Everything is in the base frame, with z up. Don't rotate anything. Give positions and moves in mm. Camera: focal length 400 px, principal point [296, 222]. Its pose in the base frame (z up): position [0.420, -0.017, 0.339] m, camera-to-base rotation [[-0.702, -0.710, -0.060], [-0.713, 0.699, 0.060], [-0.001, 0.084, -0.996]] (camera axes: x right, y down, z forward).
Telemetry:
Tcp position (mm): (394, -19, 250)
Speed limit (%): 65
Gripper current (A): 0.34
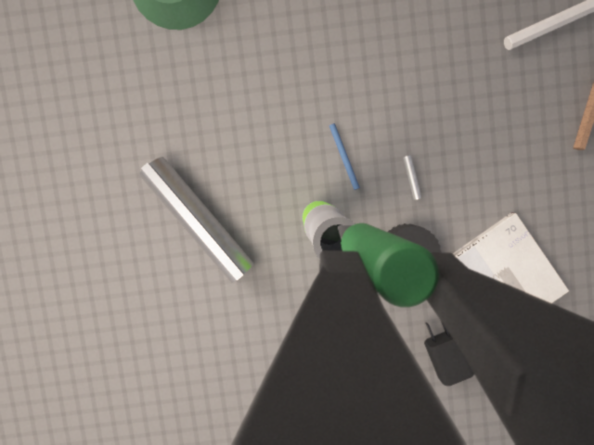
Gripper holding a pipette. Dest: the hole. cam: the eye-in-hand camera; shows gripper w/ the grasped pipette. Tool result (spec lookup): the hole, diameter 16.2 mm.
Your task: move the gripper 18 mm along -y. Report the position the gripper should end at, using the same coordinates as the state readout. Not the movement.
(394, -37, 250)

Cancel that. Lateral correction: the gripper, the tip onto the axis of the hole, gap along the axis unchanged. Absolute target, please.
(389, -14, 250)
